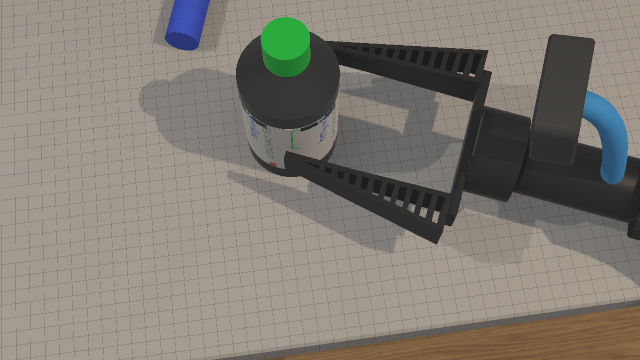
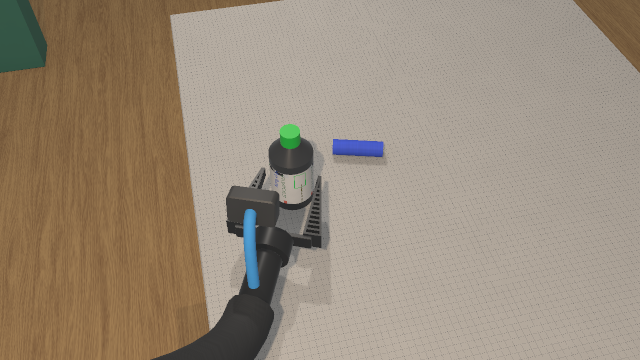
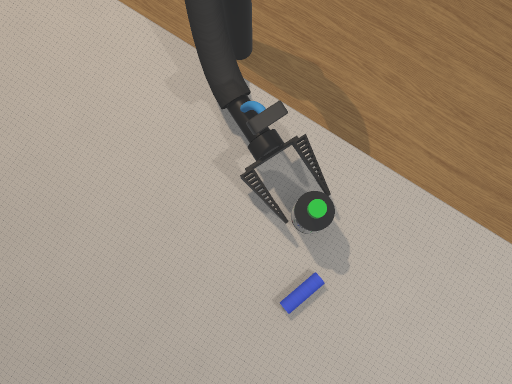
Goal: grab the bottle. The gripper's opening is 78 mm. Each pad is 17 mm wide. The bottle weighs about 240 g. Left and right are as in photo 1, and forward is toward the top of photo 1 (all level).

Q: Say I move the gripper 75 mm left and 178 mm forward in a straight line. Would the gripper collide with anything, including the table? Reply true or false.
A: true
